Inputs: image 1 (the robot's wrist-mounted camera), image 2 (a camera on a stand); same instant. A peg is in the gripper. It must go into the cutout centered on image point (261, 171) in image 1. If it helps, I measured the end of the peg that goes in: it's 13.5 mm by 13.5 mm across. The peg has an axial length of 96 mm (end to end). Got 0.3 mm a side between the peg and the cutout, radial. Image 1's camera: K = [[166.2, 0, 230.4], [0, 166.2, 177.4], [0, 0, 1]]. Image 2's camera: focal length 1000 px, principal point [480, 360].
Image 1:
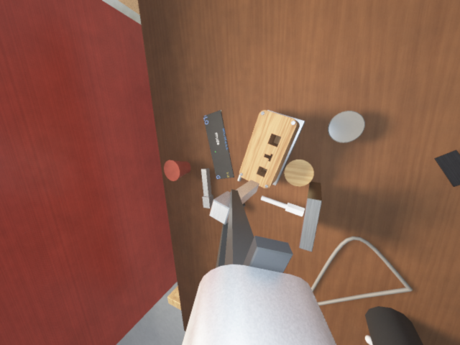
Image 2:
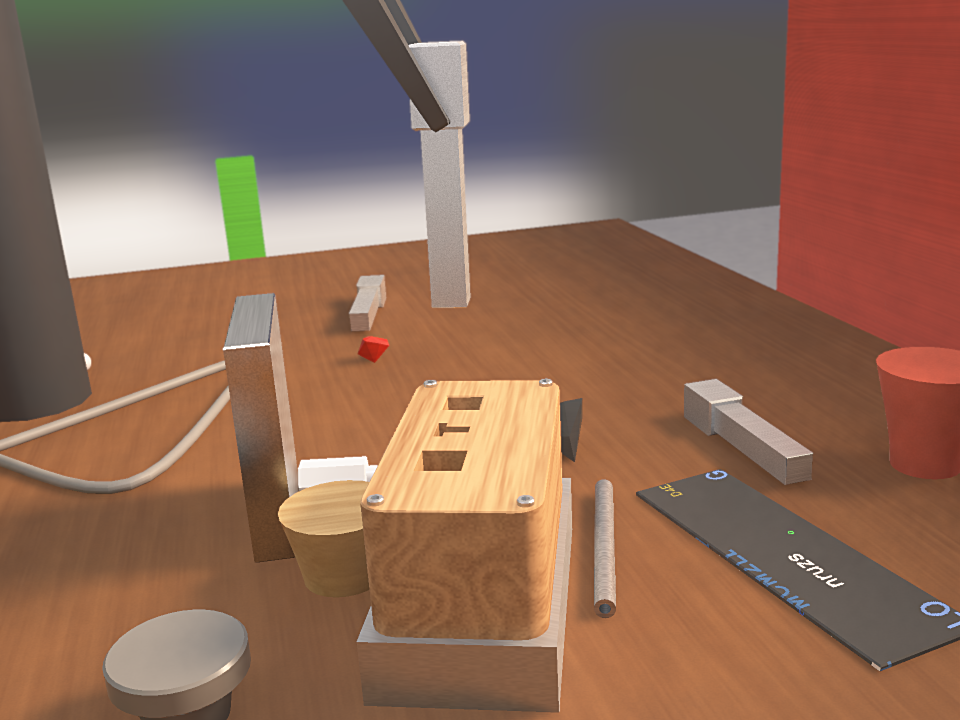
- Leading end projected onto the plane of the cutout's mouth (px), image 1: [261, 179]
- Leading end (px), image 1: [253, 185]
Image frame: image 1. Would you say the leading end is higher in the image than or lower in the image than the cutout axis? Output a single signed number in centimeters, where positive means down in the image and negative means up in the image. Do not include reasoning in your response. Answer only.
1.36
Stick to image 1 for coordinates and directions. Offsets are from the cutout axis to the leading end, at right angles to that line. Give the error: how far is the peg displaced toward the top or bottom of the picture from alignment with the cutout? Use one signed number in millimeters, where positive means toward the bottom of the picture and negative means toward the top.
+13.6 mm
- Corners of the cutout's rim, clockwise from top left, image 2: [447, 396], [482, 395], [478, 409], [441, 409]
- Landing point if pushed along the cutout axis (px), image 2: [457, 390]
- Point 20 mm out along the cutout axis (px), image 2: [459, 353]
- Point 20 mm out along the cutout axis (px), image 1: [258, 174]
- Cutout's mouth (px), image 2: [462, 402]
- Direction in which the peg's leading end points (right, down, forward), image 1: [0.46, -0.22, 0.86]
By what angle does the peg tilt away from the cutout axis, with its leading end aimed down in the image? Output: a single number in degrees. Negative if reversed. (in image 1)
-0.3
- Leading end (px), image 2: [451, 303]
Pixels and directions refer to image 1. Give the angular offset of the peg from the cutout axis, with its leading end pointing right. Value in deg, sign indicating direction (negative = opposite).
0.7
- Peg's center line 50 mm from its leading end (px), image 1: [239, 196]
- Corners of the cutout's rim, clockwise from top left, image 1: [259, 166], [267, 169], [264, 177], [256, 173]
